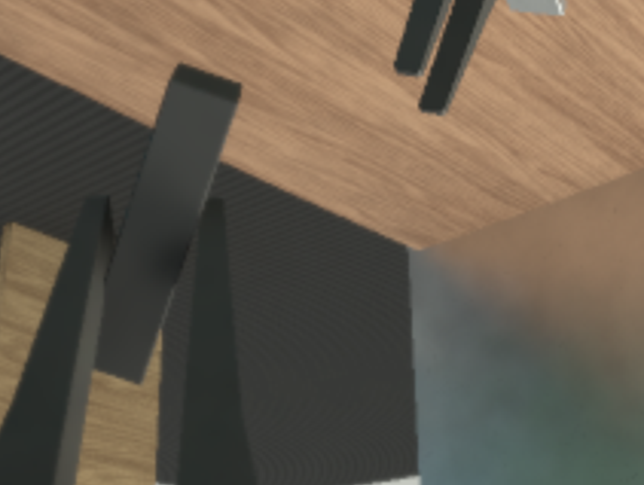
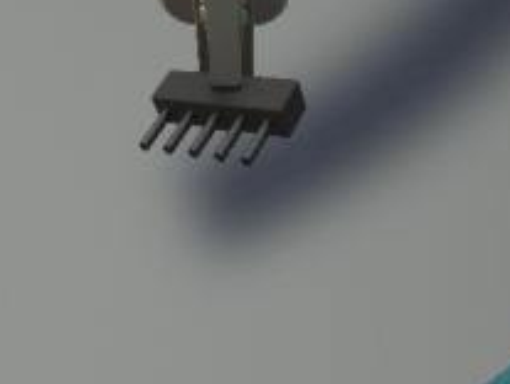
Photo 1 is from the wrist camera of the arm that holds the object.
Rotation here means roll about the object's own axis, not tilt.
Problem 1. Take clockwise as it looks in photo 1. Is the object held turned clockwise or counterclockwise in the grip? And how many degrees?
Clockwise, 19 degrees

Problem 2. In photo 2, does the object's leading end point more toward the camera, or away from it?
Toward
